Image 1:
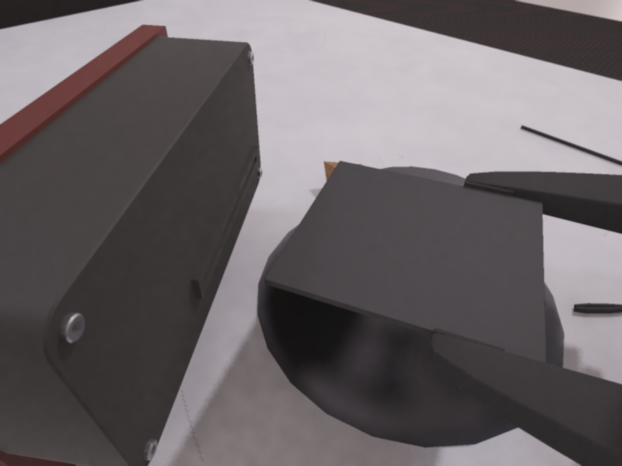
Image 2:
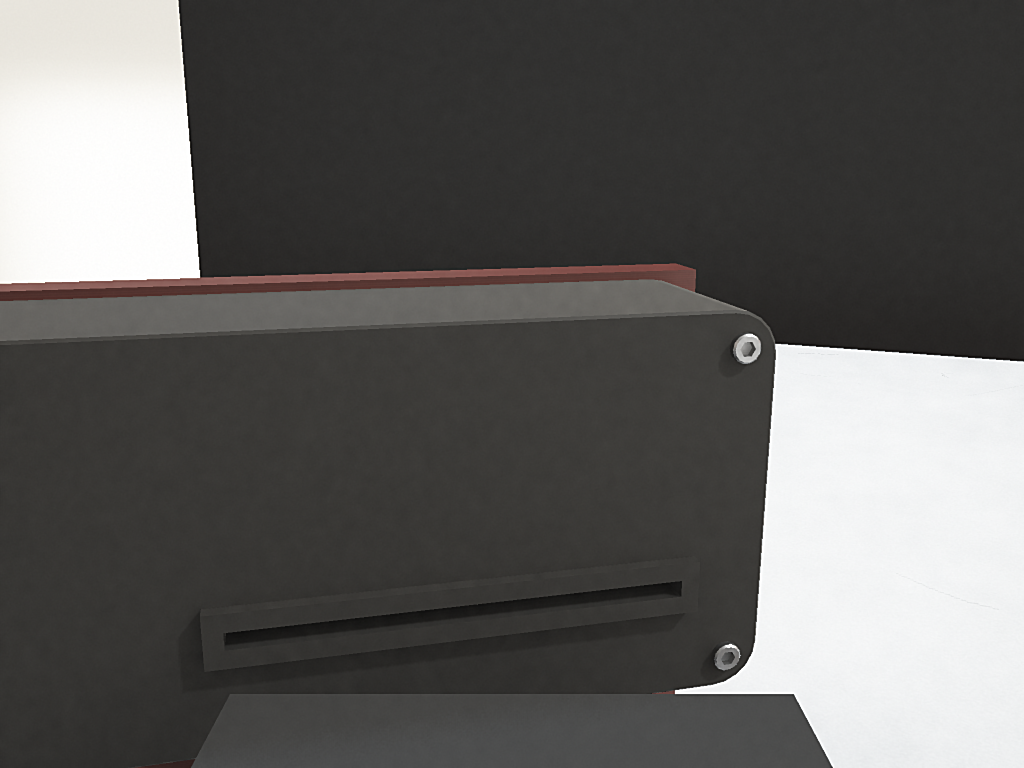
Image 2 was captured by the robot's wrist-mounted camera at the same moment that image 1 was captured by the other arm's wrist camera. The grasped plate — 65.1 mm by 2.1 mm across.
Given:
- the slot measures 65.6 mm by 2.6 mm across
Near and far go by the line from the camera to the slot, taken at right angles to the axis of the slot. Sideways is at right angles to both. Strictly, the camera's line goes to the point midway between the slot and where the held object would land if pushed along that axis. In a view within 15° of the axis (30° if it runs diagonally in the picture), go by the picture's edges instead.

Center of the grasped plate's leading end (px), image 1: (307, 212)
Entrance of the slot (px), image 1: (234, 209)
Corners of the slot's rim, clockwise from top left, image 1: (256, 155), (256, 161), (204, 284), (203, 278)
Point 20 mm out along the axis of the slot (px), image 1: (292, 215)
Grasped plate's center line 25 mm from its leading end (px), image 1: (380, 230)
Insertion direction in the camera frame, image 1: [-0.99, -0.10, 0.09]
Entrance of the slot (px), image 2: (465, 613)
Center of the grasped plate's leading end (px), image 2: (511, 701)
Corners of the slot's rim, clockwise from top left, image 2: (225, 633), (680, 581), (679, 596), (226, 650)
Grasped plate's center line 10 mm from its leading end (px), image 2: (511, 753)
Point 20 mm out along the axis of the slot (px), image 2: (498, 690)
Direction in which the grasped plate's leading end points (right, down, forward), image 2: [0.00, -0.22, 0.97]
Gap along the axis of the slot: 25 mm
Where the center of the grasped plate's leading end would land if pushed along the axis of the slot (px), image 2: (468, 602)
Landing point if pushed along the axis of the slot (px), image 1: (234, 205)
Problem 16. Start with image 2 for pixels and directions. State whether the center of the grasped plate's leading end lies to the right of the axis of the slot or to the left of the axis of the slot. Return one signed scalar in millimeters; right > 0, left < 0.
1
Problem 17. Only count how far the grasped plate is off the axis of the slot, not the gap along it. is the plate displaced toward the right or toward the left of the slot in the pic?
toward the right
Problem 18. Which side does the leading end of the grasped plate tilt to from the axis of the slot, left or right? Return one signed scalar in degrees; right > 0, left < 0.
13
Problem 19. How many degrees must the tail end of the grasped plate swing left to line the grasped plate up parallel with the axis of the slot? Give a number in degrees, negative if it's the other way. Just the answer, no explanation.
-13
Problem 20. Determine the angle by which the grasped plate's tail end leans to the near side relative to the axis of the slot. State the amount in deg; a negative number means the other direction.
6
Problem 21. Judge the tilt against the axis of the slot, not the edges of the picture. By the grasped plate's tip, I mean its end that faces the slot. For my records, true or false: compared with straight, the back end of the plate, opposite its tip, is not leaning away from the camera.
True
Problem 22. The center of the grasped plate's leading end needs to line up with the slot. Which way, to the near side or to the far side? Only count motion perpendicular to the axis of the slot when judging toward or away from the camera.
Far side
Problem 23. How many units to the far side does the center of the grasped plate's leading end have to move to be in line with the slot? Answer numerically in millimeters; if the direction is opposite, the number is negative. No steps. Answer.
1
